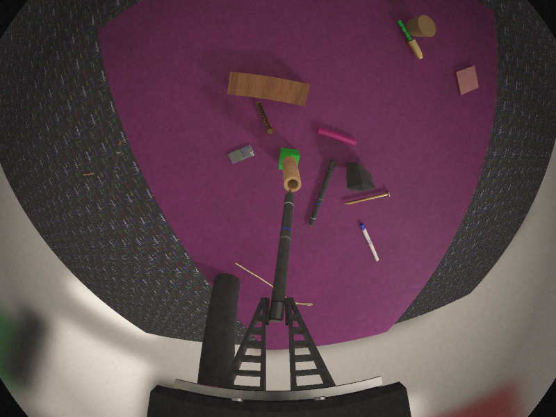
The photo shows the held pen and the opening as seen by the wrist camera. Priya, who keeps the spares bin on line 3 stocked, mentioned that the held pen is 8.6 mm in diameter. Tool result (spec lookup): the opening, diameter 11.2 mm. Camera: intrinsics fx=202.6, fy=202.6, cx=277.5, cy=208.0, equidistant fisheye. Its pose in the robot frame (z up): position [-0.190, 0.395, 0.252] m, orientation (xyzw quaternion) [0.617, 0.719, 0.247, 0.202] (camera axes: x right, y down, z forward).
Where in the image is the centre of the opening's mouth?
(292, 184)
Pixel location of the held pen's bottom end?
(290, 189)
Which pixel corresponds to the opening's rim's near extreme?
(291, 179)
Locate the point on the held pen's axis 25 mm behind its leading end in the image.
(288, 206)
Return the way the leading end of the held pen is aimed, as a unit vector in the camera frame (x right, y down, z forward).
[0.11, -0.69, 0.72]
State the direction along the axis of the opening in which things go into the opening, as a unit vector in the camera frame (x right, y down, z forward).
[-0.01, -0.60, 0.80]
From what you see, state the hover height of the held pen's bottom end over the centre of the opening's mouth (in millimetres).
9.7
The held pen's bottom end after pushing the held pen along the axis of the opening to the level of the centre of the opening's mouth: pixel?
(289, 184)
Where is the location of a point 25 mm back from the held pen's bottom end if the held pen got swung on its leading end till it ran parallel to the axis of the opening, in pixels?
(292, 204)
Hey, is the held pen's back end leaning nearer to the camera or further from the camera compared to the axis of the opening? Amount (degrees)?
6 degrees further
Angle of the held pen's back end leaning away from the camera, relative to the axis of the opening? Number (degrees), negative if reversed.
6
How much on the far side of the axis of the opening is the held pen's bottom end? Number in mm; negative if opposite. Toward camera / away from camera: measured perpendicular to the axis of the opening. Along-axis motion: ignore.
-0.8
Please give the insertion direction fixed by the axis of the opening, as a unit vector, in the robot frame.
[0.00, 0.00, -1.00]
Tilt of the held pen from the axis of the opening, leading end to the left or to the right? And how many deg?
8 degrees right
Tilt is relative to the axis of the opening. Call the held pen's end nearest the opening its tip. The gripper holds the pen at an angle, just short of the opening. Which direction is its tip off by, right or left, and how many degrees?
Right, 8 degrees
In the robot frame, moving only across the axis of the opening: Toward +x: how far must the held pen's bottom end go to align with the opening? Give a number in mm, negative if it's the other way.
-0.1
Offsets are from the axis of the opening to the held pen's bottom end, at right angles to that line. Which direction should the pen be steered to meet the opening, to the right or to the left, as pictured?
It should be steered to the right.
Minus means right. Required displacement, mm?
-2.9 mm
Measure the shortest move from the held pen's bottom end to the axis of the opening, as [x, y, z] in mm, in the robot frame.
[-0.1, 3.0, 0.0]
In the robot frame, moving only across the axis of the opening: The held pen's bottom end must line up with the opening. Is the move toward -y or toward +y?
+y
